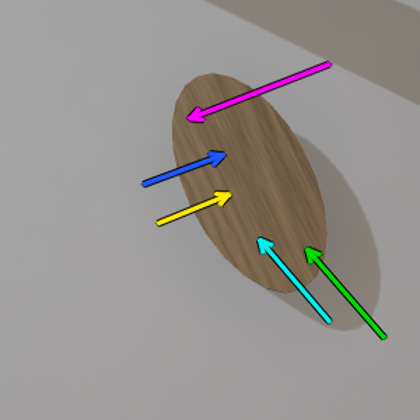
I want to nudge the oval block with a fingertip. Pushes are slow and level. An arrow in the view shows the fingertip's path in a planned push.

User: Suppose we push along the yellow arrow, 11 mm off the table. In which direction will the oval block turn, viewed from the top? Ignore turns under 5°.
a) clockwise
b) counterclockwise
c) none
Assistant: c
